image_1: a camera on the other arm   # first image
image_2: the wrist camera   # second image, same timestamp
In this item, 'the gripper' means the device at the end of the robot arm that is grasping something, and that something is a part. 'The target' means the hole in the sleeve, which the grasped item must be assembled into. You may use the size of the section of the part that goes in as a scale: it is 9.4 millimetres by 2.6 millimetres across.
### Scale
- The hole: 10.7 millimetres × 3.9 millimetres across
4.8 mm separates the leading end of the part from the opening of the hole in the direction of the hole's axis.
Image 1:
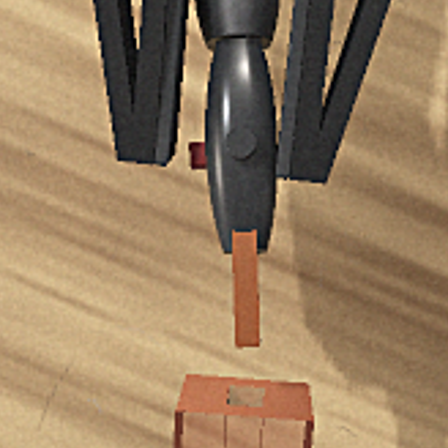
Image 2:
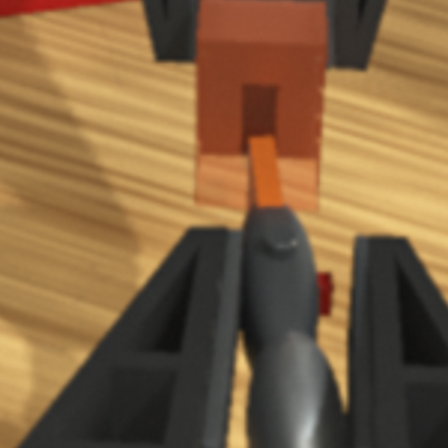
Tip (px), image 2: [259, 169]
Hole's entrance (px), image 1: [246, 396]
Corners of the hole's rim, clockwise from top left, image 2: [242, 83], [278, 85], [274, 171], [239, 170]
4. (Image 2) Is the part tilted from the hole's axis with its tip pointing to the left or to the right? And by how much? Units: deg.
Left, 6°
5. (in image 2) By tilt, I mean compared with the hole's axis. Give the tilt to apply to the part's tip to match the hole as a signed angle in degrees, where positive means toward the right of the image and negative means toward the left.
+6°
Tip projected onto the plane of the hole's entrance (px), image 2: [260, 147]
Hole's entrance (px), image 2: [259, 128]
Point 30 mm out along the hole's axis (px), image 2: [253, 279]
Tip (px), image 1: [248, 347]
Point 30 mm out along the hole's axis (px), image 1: [268, 102]
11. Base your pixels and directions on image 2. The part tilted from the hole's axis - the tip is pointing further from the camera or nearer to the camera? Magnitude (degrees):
Nearer, 9°
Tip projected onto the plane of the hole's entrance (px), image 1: [244, 391]
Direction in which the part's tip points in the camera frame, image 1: [0.03, 0.99, 0.14]
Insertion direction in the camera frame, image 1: [-0.07, 0.95, 0.29]
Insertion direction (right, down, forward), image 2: [-0.02, -0.57, 0.82]
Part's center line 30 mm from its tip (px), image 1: [239, 56]
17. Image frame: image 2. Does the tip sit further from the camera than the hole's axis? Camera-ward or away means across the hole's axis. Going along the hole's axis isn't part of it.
Yes
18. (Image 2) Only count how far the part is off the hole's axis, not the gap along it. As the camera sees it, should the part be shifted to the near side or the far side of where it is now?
the near side
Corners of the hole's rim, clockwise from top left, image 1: [229, 385], [264, 388], [264, 407], [226, 404]
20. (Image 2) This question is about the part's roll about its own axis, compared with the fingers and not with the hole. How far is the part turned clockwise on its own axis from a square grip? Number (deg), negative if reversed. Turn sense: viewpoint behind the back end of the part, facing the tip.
1
